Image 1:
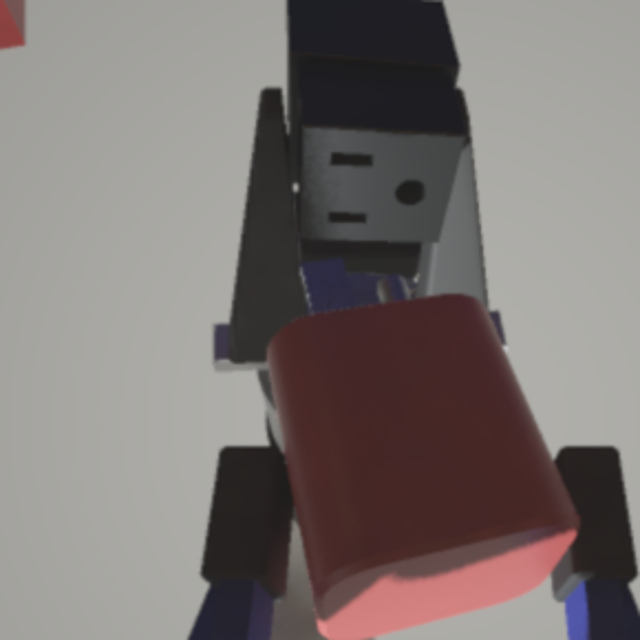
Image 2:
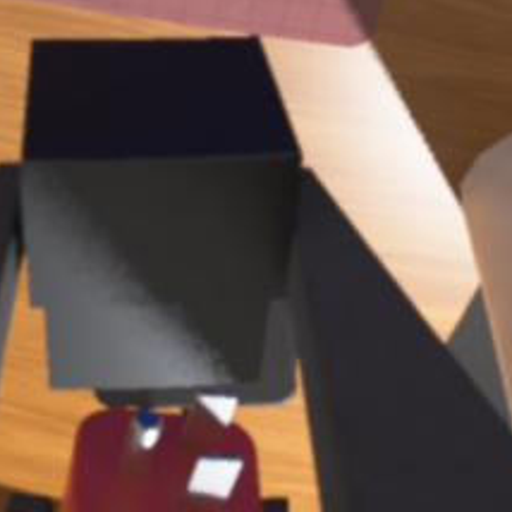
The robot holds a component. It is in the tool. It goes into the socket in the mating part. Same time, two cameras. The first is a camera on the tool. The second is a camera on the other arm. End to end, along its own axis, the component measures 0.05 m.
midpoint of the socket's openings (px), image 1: (378,191)
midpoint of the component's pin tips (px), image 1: (354,288)
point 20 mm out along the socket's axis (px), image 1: (390,275)
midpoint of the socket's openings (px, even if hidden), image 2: (148,324)
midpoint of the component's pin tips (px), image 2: (186,421)
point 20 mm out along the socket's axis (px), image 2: (146,412)
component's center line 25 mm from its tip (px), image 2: (159,500)
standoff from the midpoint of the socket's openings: 22.9 mm
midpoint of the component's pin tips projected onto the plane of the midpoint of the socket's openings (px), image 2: (192,322)
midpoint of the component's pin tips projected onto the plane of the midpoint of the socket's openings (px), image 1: (344,189)
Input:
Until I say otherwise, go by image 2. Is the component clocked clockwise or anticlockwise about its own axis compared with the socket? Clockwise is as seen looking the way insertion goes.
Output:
anticlockwise
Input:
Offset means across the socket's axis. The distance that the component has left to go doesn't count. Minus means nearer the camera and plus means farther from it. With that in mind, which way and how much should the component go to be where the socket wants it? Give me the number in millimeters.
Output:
-0.8 mm
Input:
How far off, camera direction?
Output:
0.8 mm too far from the camera.
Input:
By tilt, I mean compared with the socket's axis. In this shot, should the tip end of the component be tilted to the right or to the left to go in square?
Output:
It should be tilted to the left.
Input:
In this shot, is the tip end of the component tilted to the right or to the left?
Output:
It's tilted to the right.
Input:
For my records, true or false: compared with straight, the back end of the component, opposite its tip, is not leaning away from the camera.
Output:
False
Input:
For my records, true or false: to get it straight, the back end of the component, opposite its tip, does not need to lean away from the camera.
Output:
True
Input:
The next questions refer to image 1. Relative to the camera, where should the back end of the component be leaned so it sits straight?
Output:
Away from the camera
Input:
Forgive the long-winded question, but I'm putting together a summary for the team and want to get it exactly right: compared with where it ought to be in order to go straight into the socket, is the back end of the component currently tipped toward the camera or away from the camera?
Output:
Toward
